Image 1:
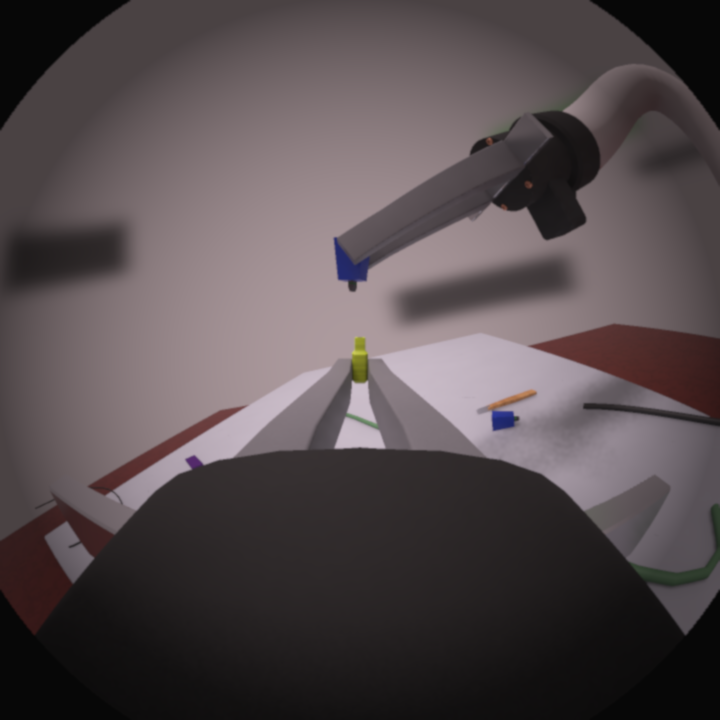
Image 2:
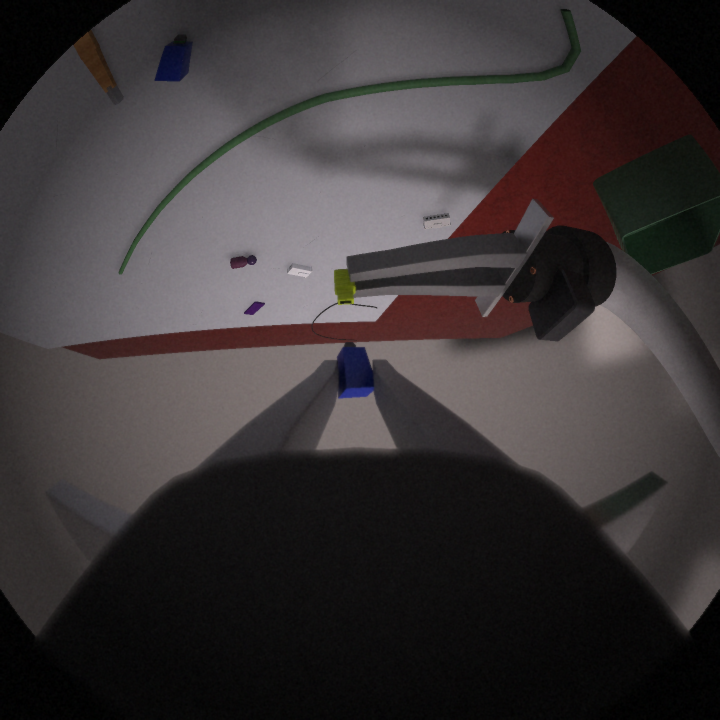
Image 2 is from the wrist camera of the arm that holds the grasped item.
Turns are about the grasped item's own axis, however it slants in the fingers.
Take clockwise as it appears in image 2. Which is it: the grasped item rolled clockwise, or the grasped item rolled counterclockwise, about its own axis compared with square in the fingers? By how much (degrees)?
19 degrees clockwise
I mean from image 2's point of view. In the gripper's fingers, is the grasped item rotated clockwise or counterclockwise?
Clockwise
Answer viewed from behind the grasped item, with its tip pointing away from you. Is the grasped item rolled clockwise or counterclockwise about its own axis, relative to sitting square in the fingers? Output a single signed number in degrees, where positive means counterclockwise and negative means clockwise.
-19
